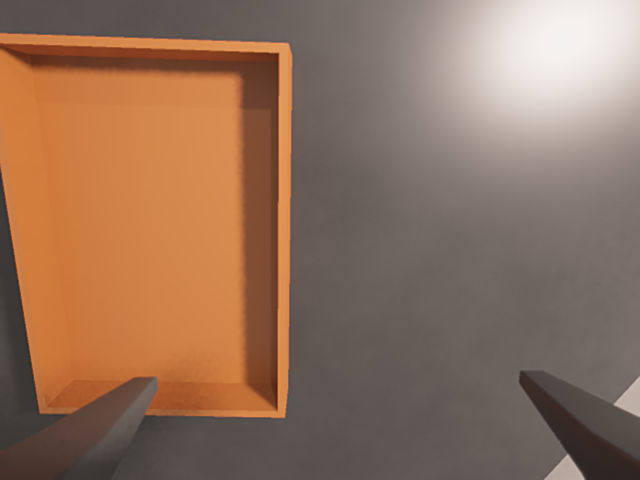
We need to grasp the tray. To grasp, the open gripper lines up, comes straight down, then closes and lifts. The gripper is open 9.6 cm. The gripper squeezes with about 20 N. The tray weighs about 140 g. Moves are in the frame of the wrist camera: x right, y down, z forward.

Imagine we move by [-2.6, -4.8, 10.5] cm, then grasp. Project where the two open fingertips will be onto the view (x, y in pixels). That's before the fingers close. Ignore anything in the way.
[188, 219] and [372, 216]

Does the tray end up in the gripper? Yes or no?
Yes

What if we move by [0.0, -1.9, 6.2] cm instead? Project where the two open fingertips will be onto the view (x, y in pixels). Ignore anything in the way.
[216, 283] and [447, 280]

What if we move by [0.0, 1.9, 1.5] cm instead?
[177, 426] and [494, 421]

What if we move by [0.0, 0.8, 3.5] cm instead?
[197, 371] and [471, 367]

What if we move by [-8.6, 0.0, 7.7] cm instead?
[34, 323] and [247, 320]
